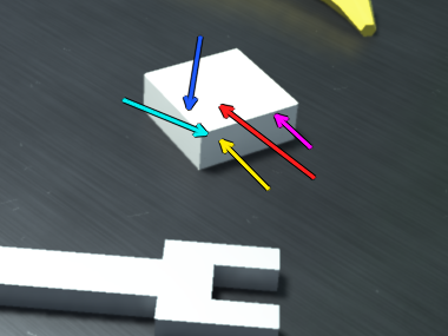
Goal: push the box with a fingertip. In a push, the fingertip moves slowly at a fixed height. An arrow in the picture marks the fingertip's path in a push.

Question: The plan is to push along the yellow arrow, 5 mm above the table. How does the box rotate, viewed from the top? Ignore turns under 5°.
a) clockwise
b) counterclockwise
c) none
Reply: a
